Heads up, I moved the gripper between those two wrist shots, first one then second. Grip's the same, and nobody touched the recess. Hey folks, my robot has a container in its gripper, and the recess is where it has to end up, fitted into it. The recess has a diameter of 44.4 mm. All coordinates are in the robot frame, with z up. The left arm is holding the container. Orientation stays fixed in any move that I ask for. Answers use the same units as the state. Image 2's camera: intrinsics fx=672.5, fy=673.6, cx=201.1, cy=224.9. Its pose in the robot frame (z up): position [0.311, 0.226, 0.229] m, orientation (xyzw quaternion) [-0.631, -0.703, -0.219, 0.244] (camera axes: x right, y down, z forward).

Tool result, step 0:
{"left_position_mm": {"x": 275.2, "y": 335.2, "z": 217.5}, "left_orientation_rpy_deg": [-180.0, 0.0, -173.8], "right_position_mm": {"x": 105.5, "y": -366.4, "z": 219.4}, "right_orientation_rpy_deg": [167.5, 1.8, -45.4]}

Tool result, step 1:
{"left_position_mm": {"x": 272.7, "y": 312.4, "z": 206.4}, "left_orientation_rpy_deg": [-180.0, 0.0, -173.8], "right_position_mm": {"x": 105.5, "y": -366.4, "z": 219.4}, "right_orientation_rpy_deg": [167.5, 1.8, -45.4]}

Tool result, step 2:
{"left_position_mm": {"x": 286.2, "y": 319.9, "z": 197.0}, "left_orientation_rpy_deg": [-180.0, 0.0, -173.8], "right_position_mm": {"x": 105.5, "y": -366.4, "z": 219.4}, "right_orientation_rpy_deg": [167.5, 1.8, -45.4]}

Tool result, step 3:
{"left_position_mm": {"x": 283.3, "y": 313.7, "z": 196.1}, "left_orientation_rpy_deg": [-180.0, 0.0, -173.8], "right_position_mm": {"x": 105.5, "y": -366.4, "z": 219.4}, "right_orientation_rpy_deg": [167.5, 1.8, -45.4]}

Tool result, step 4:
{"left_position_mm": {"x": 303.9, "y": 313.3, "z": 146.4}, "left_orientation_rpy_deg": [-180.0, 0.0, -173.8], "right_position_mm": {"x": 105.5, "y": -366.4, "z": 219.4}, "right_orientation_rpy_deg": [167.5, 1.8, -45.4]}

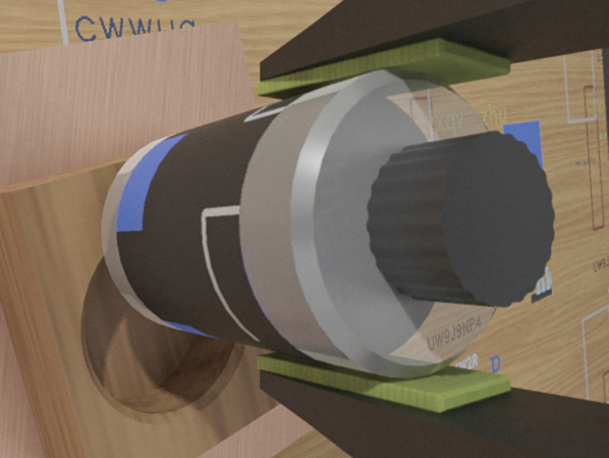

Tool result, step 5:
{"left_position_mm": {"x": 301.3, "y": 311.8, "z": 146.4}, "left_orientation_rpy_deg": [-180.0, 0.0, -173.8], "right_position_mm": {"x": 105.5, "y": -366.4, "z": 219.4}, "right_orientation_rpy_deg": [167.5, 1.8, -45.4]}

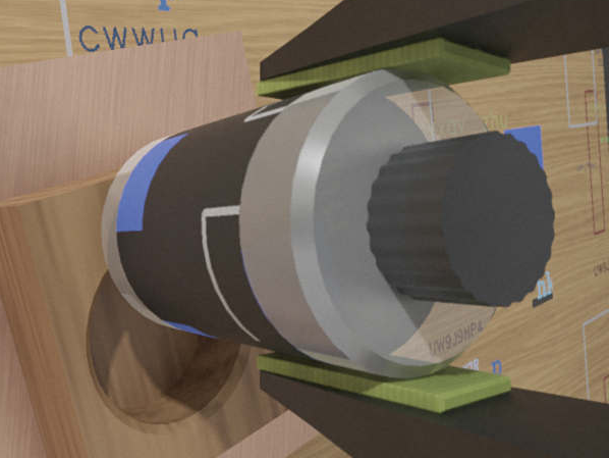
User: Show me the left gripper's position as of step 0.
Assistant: {"x": 275.2, "y": 335.2, "z": 217.5}
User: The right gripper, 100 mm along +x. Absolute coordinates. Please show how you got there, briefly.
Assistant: Now at {"x": 105.5, "y": -366.4, "z": 219.4}
Move by {"x": 100.0, "y": 0.0, "z": 0.0}
x: 105.5 + 100.0 = 205.5
y: -366.4 + 0.0 = -366.4
z: 219.4 + 0.0 = 219.4
Answer: {"x": 205.5, "y": -366.4, "z": 219.4}
